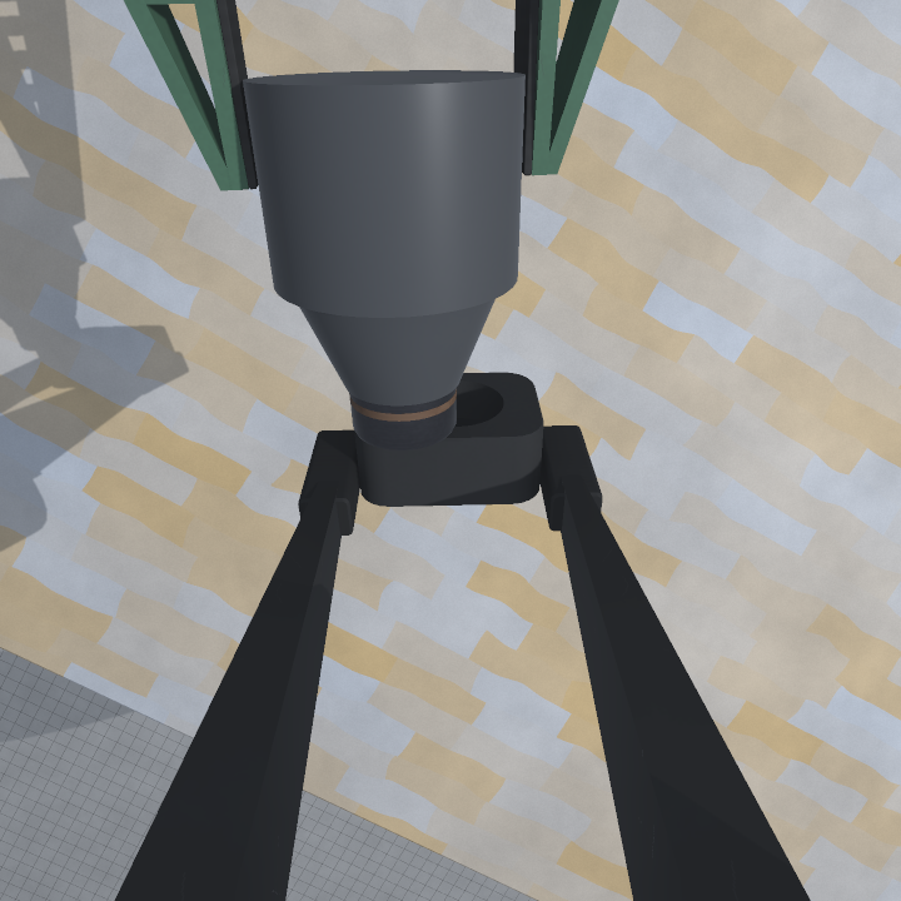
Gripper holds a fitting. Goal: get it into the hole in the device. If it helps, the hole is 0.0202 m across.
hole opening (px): (455, 402)
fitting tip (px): (405, 425)
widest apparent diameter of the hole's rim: 95 px
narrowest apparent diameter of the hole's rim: 46 px
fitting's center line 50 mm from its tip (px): (389, 143)
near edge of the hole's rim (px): (458, 426)
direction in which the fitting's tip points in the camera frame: [0.01, 0.86, 0.52]
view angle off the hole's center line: 61.3°
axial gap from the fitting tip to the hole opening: 2.3 mm
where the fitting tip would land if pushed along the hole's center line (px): (405, 435)
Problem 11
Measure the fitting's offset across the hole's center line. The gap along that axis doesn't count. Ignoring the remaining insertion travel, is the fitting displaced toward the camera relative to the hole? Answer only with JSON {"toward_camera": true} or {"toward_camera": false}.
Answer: {"toward_camera": true}
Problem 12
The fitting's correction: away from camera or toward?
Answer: Away from the camera.
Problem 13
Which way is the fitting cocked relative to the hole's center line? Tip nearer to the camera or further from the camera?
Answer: nearer
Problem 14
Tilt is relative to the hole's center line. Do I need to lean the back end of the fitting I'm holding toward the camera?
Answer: Yes.
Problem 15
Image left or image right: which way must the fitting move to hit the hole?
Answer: Image right
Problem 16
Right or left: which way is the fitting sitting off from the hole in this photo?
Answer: left
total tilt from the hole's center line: 1.6°
